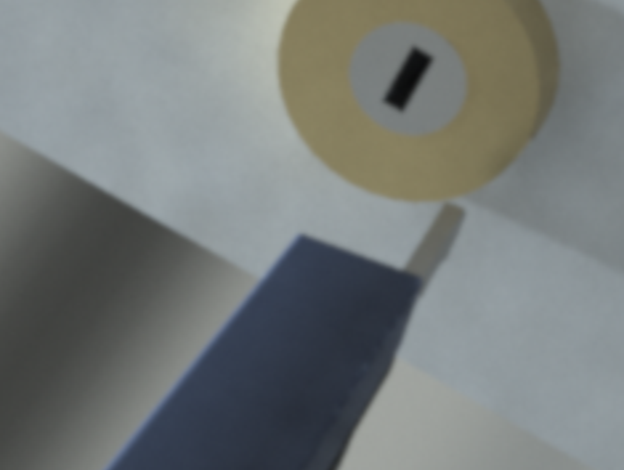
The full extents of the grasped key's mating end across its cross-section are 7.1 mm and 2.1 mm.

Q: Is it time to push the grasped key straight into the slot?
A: Not yet. Tilt the grasped key's back end 6° toward the top of the picture, pivoting on its tip. Roll it 9° clockwise, as seen from its back end. Shift the grasped key 6 mm to the left and 14 mm toward the top of the picture. Then guide it straight in.
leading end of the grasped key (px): (453, 219)
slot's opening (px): (408, 79)
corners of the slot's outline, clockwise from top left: (413, 44), (434, 57), (402, 113), (381, 100)
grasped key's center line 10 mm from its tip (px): (426, 263)
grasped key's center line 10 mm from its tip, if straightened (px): (423, 253)
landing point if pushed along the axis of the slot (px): (474, 195)
